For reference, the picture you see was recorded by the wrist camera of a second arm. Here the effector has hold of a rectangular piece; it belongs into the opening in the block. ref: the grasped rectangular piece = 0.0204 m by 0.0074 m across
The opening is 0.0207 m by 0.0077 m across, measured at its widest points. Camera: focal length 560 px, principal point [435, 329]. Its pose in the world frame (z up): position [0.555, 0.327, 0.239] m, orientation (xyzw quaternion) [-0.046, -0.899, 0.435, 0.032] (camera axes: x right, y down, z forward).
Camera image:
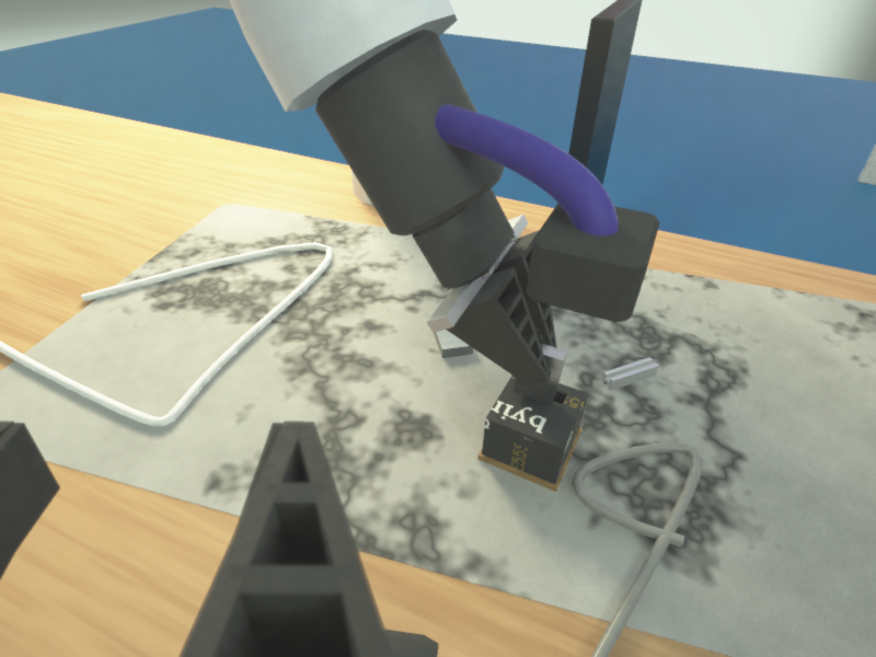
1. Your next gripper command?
Turn the rectangular piece 2° clockwise, as seen from its tail end. Shift the rectangular piece 5.6 mm to the right and 6.6 mm further from the camera. Then guide it straight in.
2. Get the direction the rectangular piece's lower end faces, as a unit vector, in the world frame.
[0.03, -0.02, -1.00]
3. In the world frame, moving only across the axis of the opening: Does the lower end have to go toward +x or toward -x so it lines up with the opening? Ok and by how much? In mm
-x, 7.6 mm
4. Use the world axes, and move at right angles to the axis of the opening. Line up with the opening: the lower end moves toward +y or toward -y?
-y
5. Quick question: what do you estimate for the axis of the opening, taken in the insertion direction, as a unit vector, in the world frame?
[0.00, 0.00, -1.00]
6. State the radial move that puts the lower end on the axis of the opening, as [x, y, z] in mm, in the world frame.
[-7.6, -4.0, 0.0]
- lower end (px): [534, 394]
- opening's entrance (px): [545, 391]
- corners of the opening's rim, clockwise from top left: [529, 380], [567, 394], [562, 403], [524, 389]
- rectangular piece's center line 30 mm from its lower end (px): [544, 350]
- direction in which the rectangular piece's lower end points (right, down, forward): [-0.05, 0.77, 0.63]
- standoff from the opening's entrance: 3.1 mm
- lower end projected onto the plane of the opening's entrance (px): [533, 398]
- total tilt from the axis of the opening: 2°
